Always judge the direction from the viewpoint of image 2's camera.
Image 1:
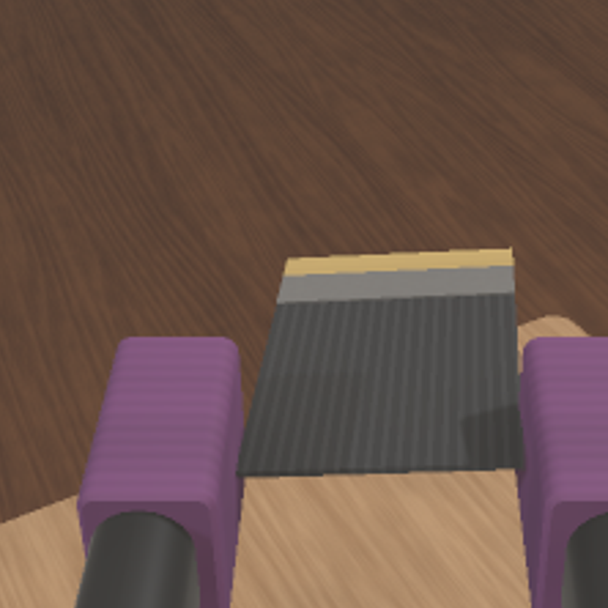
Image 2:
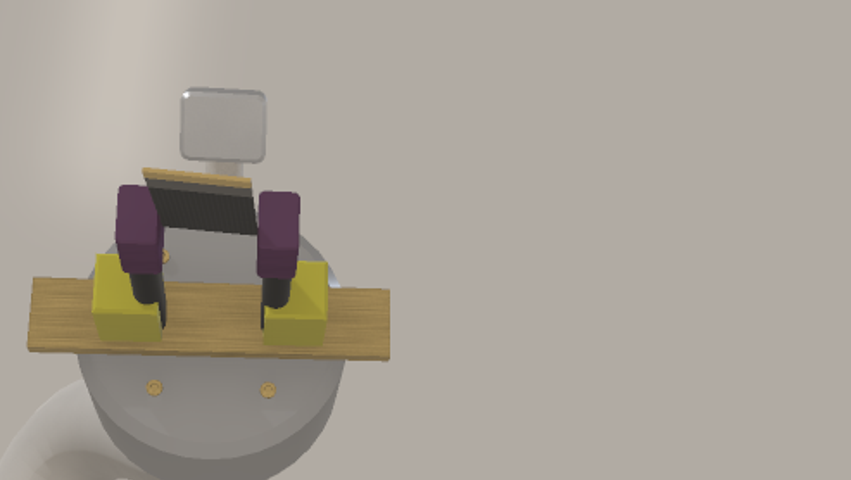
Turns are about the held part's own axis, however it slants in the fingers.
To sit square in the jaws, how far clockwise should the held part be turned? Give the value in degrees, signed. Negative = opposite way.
-5
